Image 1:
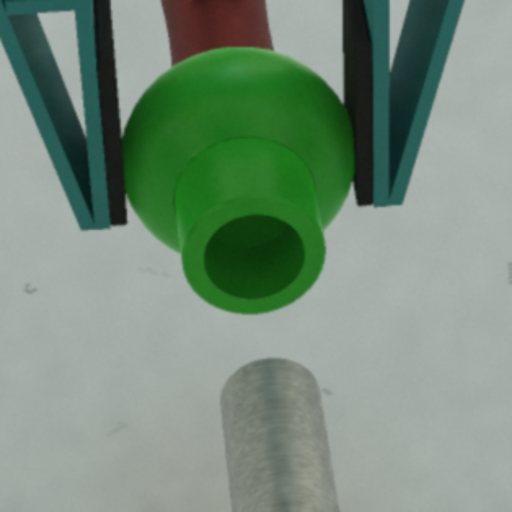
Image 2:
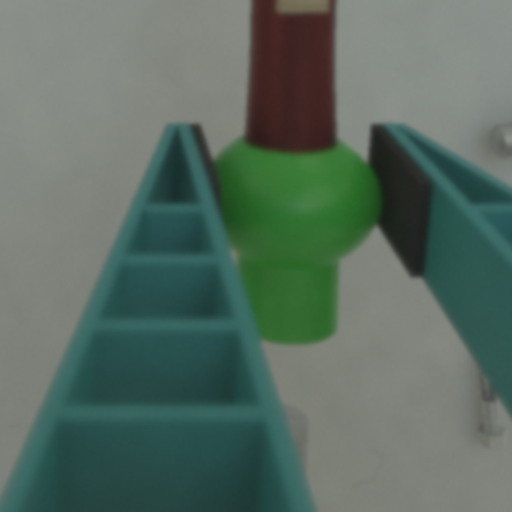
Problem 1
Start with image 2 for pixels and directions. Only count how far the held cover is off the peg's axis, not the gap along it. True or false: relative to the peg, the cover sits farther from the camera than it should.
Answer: False

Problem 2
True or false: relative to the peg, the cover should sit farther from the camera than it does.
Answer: True

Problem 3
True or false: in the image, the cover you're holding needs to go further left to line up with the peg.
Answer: True
